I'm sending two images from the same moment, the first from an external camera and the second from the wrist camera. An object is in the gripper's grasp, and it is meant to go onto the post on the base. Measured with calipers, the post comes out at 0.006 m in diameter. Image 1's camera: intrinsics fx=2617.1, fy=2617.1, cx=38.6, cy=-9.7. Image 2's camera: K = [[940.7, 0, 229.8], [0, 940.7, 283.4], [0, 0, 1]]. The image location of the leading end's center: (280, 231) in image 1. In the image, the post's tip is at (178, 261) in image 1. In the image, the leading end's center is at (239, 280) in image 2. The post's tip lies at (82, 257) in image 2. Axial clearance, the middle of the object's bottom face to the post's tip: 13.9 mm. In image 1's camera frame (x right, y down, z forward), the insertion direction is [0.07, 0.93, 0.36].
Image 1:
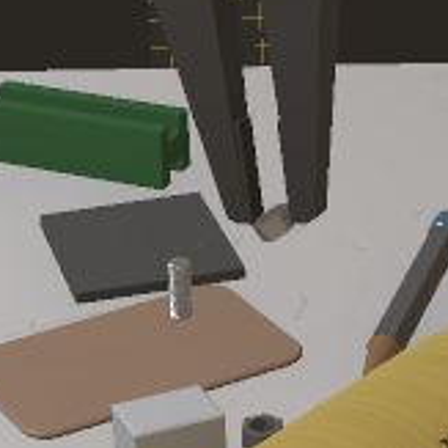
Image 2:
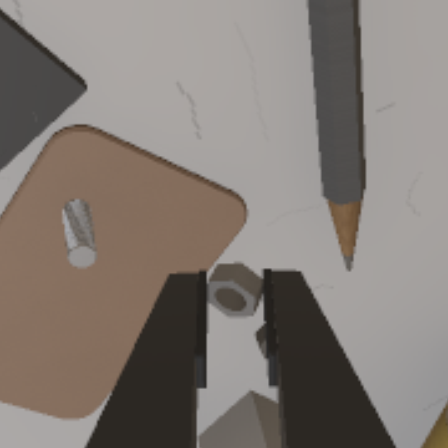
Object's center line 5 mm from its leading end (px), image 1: (269, 215)
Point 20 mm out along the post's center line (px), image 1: (175, 192)
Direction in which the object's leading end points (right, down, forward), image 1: [0.57, 0.81, 0.14]
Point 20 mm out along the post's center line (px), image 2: (90, 326)
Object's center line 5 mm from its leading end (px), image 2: (230, 299)
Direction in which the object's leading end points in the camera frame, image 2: [0.36, -0.70, 0.62]
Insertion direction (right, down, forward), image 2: [-0.19, -0.66, 0.73]
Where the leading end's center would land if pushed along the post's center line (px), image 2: (226, 236)
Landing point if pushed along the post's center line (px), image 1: (282, 279)
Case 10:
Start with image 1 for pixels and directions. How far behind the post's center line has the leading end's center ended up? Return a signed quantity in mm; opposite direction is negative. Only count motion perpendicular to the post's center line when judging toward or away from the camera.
-12.2
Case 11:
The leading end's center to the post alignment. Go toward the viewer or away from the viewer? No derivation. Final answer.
Away
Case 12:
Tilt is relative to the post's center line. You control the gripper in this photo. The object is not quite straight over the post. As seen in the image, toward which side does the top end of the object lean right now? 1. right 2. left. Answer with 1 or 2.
2
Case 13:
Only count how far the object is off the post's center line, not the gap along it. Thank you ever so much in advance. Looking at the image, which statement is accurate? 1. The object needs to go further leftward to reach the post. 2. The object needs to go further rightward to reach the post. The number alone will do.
1
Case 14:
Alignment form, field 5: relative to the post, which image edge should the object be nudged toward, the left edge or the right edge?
Left edge
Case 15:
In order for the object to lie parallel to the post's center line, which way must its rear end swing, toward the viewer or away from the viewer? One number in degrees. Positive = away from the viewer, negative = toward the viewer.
-9
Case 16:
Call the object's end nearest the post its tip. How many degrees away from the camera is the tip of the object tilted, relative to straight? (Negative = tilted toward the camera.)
-9°
